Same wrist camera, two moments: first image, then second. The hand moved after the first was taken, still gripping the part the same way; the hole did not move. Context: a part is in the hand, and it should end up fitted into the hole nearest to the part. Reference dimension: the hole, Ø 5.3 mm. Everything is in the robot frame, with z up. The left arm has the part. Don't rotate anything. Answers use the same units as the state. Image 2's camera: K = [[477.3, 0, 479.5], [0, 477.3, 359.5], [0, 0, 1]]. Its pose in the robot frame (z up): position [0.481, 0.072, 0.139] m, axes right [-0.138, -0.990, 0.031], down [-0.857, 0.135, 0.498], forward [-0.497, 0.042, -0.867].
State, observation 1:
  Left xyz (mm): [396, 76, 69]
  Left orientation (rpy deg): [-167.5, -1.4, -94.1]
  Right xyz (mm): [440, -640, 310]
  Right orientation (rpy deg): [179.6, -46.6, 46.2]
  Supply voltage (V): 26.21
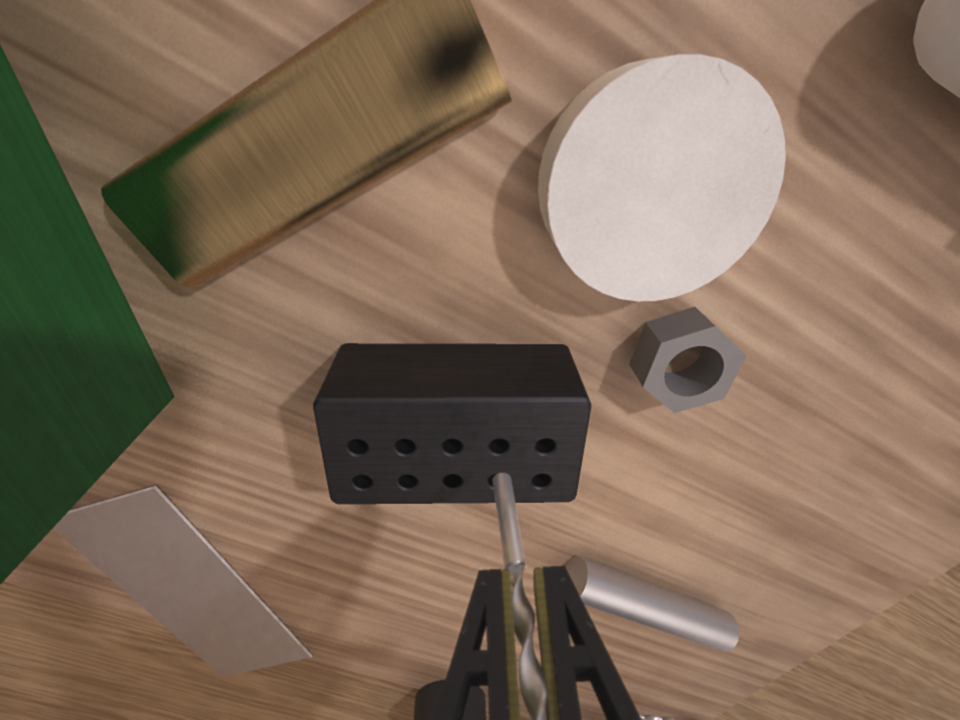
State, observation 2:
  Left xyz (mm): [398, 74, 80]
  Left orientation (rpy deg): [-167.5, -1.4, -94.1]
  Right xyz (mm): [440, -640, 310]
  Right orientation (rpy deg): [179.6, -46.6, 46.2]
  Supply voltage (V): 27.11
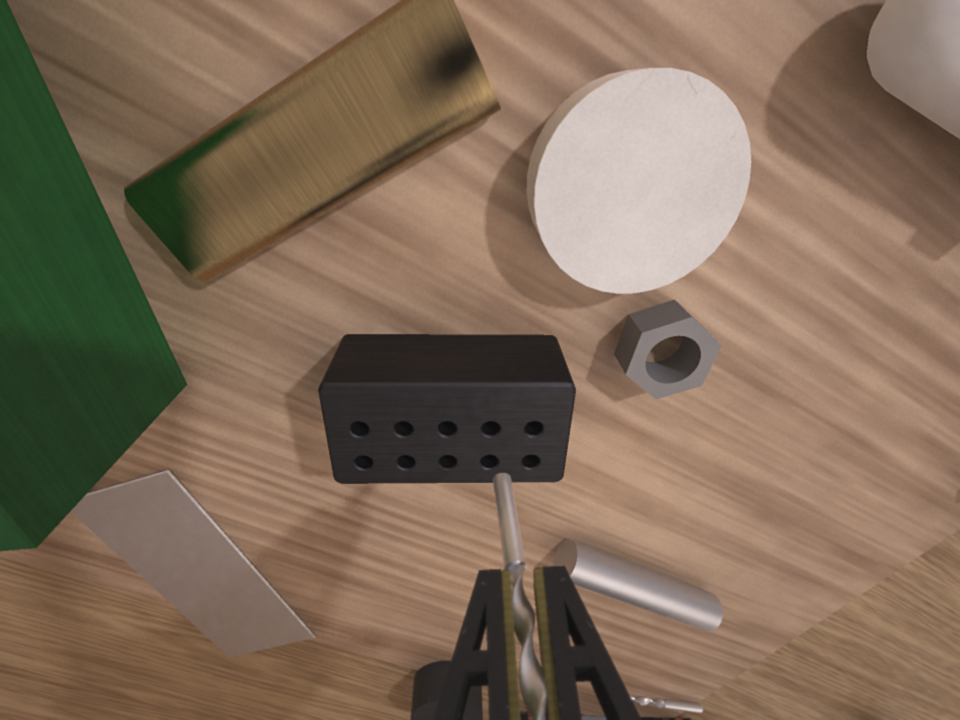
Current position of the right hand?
[440, -640, 310]

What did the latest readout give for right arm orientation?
[179.6, -46.6, 46.2]

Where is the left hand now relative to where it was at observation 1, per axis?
[2, -2, 11]

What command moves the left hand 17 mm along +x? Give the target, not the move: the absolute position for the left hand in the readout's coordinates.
[415, 74, 80]
